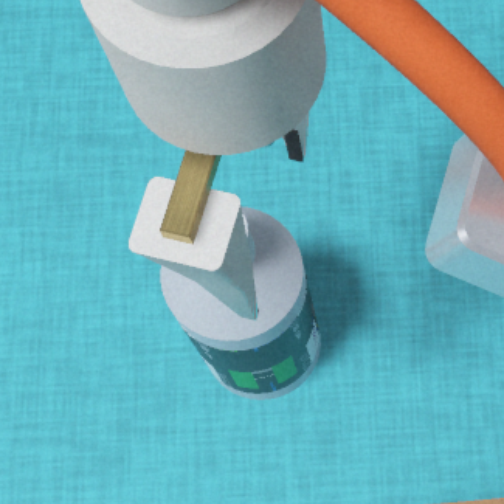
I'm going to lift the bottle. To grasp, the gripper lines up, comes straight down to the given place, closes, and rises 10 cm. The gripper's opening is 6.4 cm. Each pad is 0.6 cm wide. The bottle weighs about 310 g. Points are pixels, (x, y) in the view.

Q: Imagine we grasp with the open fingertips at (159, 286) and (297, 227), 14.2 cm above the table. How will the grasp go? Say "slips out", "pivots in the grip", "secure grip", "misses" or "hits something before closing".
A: secure grip
